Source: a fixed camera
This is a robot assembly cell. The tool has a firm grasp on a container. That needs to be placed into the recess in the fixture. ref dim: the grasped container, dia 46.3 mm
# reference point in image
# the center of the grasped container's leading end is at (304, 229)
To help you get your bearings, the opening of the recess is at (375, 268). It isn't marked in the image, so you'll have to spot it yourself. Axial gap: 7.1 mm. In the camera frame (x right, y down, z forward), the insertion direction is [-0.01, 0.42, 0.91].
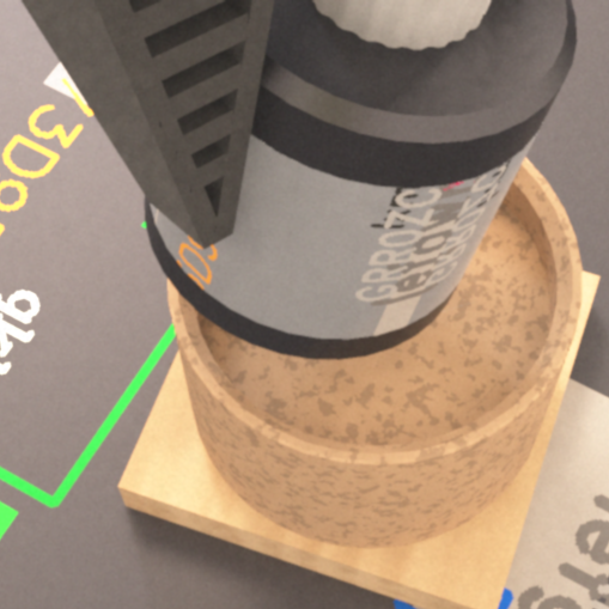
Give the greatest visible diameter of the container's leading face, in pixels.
295
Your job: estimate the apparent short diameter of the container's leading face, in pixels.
229
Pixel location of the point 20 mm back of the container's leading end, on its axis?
(335, 138)
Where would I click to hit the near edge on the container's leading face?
(304, 353)
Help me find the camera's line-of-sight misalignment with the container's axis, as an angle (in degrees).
39
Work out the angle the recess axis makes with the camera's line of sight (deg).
29
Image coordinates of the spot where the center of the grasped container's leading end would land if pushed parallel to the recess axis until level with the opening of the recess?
(305, 253)
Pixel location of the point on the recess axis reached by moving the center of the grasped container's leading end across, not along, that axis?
(376, 244)
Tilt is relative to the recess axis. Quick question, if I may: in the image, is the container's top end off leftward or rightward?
It is off 12° rightward.
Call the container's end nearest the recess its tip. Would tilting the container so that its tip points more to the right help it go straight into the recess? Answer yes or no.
yes
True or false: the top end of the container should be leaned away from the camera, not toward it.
False
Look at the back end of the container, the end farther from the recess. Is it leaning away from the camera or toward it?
Away
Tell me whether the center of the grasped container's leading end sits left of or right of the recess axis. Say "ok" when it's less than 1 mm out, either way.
left
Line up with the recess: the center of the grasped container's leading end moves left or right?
right
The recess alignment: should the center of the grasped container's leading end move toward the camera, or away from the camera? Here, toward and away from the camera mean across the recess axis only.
toward
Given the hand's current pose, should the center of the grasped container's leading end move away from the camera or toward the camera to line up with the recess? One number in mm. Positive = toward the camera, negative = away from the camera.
+2.4
